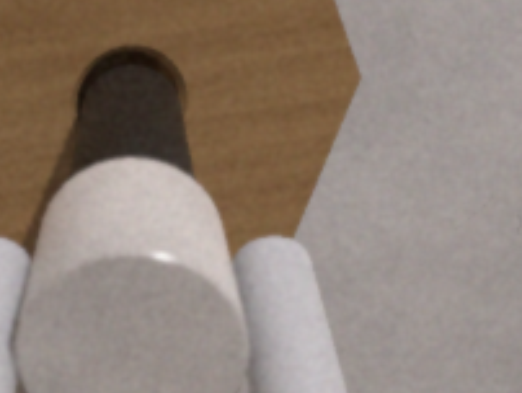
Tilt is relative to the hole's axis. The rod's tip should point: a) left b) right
a
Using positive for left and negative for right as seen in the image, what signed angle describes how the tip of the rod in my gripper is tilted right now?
-14°
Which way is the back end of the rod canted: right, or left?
It's canted left.
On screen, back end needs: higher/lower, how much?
Lower, 2°
